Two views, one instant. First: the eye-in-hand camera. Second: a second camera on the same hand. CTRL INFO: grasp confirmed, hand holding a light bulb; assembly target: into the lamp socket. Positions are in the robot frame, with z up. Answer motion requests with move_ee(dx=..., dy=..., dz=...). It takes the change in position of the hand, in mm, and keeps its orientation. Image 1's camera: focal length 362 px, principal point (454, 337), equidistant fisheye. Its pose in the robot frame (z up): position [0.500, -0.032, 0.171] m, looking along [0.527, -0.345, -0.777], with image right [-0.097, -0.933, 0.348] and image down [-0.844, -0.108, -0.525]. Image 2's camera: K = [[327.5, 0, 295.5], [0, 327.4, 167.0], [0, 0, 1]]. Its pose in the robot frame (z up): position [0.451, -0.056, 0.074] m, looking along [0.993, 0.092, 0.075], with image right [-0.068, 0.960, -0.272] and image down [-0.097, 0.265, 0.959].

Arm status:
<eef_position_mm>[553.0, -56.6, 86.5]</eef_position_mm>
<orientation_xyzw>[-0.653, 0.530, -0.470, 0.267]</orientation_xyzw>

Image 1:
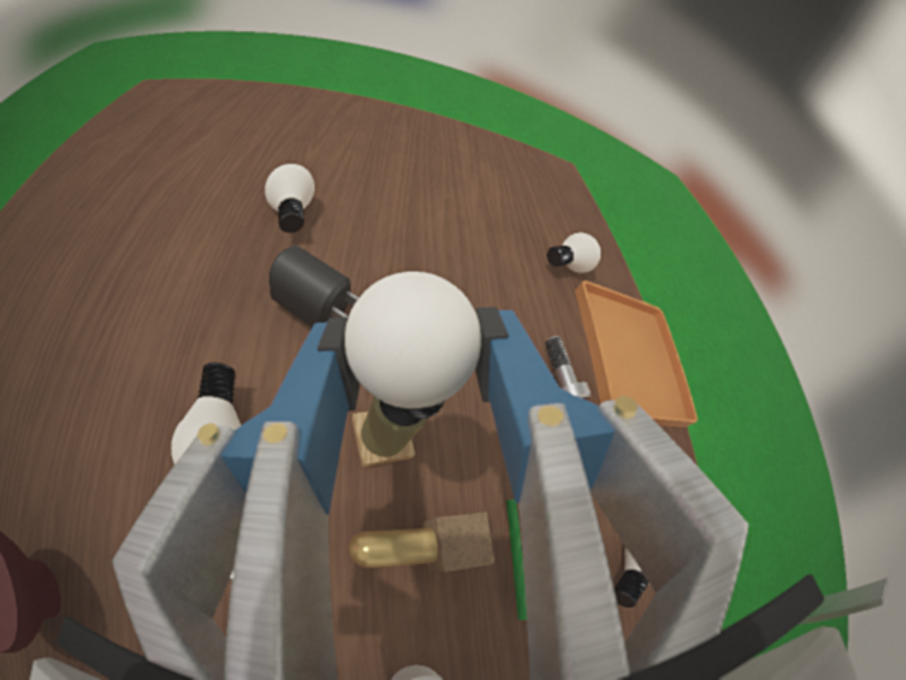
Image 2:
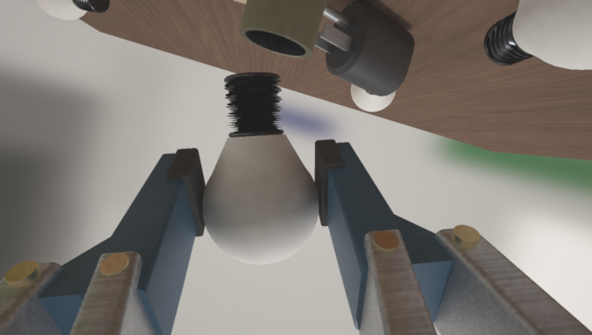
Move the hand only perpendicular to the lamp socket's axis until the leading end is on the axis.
move_ee(dx=2.2, dy=3.8, dz=0.0)
